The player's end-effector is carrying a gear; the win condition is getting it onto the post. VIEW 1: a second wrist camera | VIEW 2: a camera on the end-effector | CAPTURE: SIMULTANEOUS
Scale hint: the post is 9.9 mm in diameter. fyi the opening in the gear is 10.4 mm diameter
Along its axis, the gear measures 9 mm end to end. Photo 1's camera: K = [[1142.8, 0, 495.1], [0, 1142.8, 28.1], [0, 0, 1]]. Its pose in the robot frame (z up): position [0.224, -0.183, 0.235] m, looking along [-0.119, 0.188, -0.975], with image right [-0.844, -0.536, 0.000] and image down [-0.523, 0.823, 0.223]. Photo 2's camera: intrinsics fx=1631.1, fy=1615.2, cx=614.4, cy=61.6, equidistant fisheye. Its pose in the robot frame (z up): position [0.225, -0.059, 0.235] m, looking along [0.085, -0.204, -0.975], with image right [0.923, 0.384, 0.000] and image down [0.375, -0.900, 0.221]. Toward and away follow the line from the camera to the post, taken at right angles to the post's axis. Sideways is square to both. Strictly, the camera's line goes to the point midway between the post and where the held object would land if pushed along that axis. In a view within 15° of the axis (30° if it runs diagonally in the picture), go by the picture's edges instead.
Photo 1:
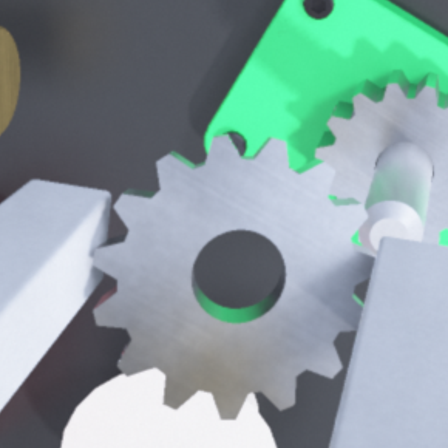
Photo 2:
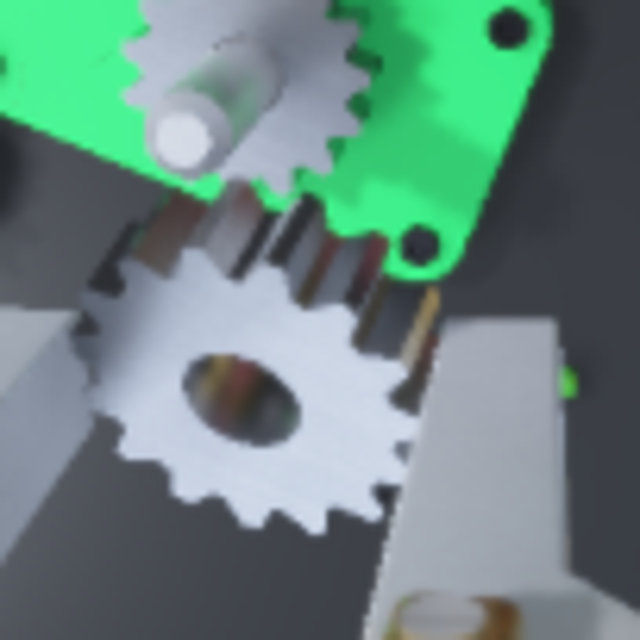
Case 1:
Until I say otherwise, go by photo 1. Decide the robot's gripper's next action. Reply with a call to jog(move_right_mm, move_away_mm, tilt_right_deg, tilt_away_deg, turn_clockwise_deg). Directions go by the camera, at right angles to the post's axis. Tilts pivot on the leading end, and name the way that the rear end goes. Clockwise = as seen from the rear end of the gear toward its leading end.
jog(17.6, 4.5, -7, 20, 0)
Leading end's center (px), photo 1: (238, 265)
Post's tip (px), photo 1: (389, 236)
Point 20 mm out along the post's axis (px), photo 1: (375, 297)
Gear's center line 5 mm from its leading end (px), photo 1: (238, 270)
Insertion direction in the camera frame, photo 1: [0.00, -0.22, 0.97]
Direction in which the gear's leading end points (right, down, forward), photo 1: [-0.23, 0.07, 0.97]
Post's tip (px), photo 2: (182, 140)
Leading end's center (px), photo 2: (279, 327)
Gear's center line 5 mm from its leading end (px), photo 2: (259, 365)
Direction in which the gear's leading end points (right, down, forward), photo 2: [0.18, -0.51, 0.84]
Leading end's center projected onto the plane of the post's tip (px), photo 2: (340, 211)
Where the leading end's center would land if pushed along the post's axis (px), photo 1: (286, 171)

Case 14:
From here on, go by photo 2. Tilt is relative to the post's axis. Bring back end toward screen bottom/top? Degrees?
Toward screen top, 18°

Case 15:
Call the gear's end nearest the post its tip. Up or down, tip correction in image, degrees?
Down 18°
